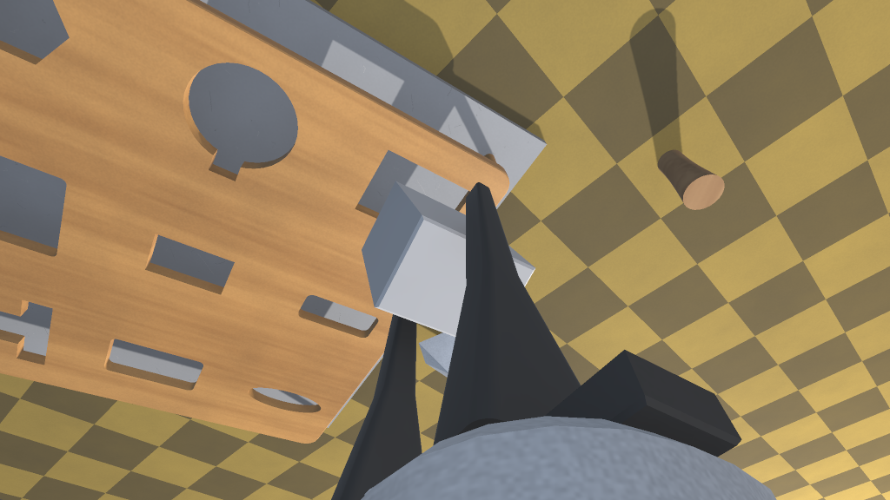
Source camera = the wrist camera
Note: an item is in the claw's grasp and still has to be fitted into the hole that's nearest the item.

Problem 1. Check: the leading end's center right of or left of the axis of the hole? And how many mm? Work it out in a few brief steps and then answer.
Leading end at (422, 235), hole at (413, 200)
Gap along the axis ≈ 28.8 mm
Pushed straight in, it lands at (420, 191)
Its miss has a component of 6.9 px right
Scale that way ≈ 2.62 px/mm
Offset = 6.9 / 2.62 = 2.6 mm
=> 2.6 mm right

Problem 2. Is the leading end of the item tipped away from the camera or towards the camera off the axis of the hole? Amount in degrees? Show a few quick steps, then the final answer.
Leading end at (422, 235)
30 mm back along its center line: (445, 268)
If it were straight, that would be at (426, 298)
The difference has a component of 24.3 px towards the camera
At about 2.77 px/mm, that's 24.3 / 2.77 = 8.8 mm
Its rear end leans asin(8.8 / 30) = 17° that way, so its leading end points away from the camera
=> 17° away

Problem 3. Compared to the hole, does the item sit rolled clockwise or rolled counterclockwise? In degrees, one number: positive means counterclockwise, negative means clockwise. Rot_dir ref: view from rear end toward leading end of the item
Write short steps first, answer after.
Across its leading end, its midline runs from (407, 265) to (439, 204)
Matched to the hole, that would run from (407, 265) to (439, 204)
So it's rolled about 0°
=> 0

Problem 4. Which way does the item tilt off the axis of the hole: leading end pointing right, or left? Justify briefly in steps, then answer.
Leading end at (422, 235)
30 mm back along its center line: (445, 268)
If it were straight, that would be at (426, 298)
The difference has a component of 19.3 px right
At about 3.69 px/mm, that's 19.3 / 3.69 = 5.2 mm
Its rear end leans asin(5.2 / 30) = 10° that way, so its leading end points left
=> left

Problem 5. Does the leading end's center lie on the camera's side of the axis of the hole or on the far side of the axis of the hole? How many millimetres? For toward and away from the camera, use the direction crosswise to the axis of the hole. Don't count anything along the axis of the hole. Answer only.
3.9 mm to the camera's side

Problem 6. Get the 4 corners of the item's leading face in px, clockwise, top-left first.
(396, 183), (479, 223), (446, 282), (364, 247)

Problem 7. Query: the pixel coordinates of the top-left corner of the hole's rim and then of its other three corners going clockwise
(388, 149), (472, 192), (435, 244), (354, 208)

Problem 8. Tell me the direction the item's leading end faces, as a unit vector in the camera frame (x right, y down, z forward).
[-0.23, -0.32, 0.92]

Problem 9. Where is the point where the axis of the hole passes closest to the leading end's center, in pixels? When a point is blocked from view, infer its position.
(415, 245)
